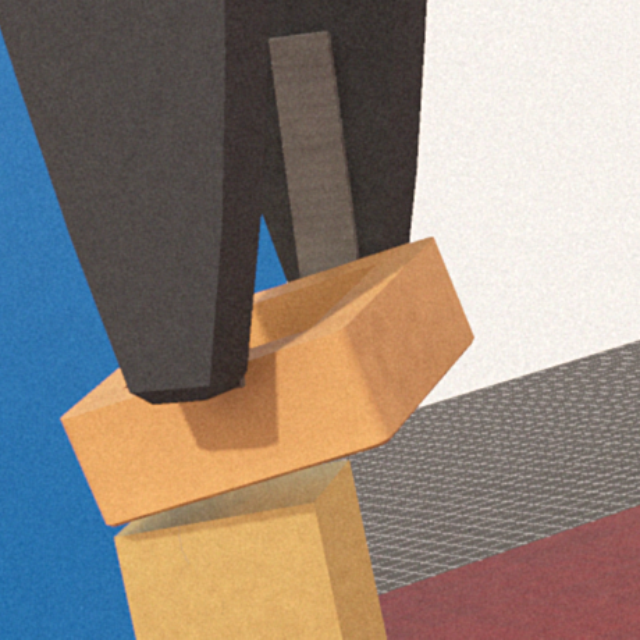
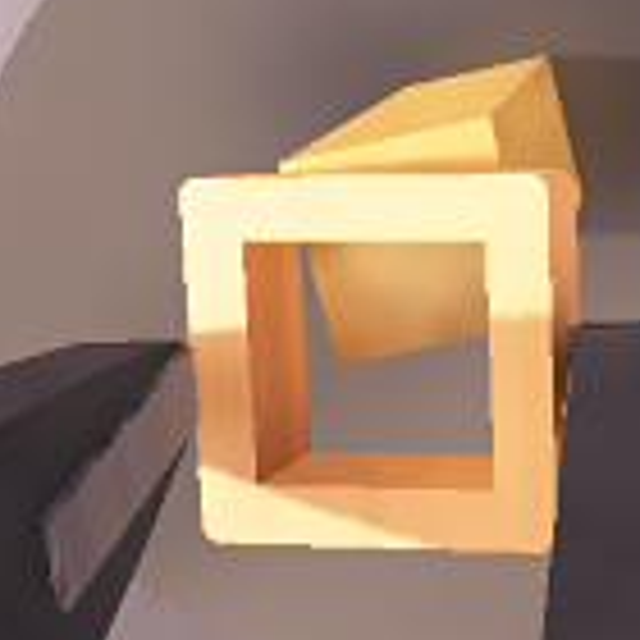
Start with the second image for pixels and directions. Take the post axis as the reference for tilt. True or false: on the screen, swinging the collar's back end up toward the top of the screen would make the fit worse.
True
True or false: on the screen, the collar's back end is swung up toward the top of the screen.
True
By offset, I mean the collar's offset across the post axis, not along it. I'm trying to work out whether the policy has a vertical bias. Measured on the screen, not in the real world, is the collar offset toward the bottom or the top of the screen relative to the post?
Bottom
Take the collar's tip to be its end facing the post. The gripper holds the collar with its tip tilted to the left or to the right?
The tip is tilted to the right.
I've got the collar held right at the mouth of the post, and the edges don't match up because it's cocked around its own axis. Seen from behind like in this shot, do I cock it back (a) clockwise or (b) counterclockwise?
b
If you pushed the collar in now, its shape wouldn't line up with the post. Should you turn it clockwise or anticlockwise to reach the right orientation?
Turn it anticlockwise.
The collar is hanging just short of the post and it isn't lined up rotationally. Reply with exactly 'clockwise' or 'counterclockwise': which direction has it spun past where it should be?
clockwise
